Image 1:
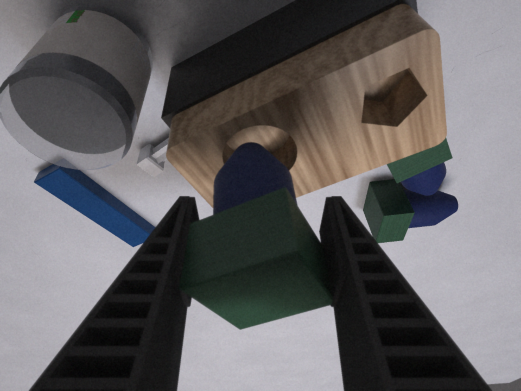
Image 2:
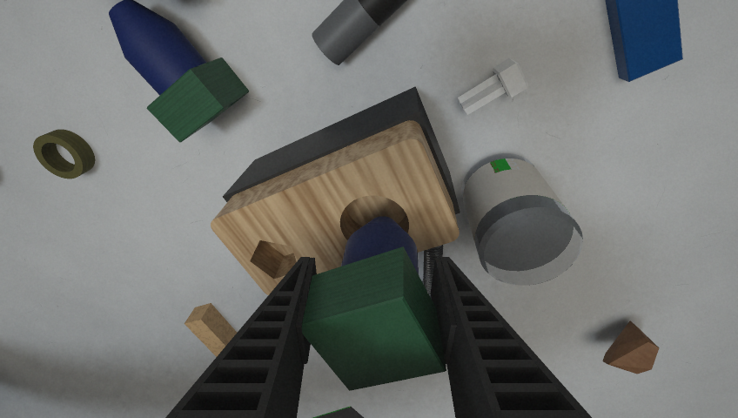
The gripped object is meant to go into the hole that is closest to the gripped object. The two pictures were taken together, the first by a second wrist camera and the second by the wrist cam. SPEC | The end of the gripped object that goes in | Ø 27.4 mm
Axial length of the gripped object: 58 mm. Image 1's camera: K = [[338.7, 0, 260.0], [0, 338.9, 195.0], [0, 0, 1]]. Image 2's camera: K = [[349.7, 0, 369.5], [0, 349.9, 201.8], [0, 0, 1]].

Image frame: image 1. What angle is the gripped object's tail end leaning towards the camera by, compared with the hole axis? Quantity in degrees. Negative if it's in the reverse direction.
0

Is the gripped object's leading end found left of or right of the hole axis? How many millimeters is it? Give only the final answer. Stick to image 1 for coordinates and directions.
Left, 3.6 mm

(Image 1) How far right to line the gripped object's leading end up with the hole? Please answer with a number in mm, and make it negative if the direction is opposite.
+3.6

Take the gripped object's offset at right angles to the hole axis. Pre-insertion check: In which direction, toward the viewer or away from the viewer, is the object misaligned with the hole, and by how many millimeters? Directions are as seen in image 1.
Toward the viewer, 1.5 mm

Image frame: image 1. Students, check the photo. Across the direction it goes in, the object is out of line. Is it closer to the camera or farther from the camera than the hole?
Closer

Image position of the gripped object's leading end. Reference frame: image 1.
[250, 154]

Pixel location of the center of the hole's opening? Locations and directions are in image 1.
[260, 156]

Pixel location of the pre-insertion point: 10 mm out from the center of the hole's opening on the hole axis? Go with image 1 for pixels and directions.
[262, 174]

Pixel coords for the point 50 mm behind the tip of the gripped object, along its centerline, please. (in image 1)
[261, 270]

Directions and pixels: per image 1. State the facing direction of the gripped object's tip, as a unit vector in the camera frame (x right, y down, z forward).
[-0.08, -0.73, 0.68]

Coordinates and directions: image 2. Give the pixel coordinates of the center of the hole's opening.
[374, 225]

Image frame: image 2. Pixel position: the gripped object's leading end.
[383, 228]

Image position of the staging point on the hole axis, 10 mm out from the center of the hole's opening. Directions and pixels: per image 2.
[372, 240]

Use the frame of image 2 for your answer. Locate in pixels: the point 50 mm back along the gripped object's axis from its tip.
[374, 326]

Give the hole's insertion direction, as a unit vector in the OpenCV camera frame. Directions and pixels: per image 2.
[0.08, -0.52, 0.85]

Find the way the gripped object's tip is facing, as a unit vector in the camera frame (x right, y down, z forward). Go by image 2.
[0.08, -0.52, 0.85]

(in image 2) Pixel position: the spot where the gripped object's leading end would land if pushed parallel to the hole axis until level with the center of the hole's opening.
[383, 228]

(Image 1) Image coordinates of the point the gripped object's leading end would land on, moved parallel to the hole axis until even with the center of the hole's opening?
[250, 154]

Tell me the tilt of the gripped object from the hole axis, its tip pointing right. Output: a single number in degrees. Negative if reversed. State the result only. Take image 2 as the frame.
0
